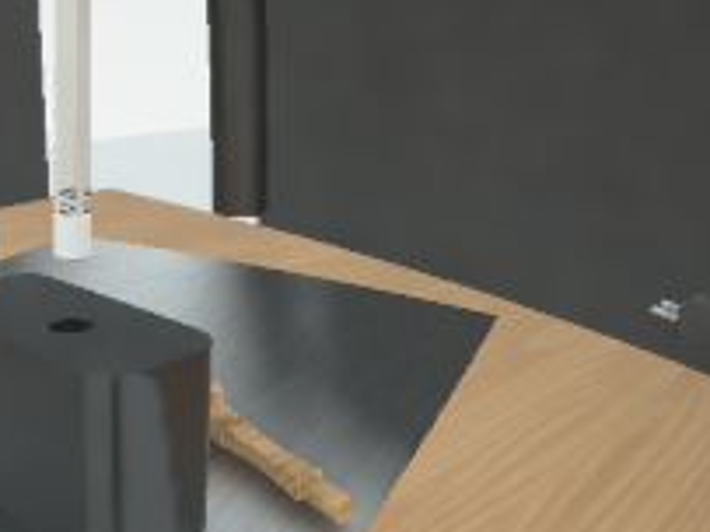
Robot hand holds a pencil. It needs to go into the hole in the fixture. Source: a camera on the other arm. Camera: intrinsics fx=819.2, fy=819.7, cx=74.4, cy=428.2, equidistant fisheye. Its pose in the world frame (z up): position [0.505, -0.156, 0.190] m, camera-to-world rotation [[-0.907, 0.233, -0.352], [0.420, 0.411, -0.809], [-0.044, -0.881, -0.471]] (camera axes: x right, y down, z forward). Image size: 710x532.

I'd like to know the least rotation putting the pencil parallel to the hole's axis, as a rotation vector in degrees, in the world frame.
[2, 2, 0]

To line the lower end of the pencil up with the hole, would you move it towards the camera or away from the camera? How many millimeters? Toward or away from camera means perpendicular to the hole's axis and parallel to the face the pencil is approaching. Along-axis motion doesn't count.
Can't tell exactly from this view: somewhere between 13.0 mm towards and 0.0 mm. A closer look or another angle would help.

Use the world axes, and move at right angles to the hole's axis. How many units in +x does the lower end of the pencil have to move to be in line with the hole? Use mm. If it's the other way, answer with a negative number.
2.9

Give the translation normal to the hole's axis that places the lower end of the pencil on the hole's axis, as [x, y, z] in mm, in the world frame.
[2.9, 3.3, 0.0]

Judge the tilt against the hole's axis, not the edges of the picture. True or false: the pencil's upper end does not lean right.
false

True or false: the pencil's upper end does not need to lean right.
true
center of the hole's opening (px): [70, 324]
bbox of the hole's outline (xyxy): [48, 316, 92, 332]
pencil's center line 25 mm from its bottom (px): [72, 169]
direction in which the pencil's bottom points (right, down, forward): [0.00, 0.88, 0.48]
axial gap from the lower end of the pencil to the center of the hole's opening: 18.6 mm
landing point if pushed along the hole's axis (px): [74, 319]
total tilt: 3 degrees
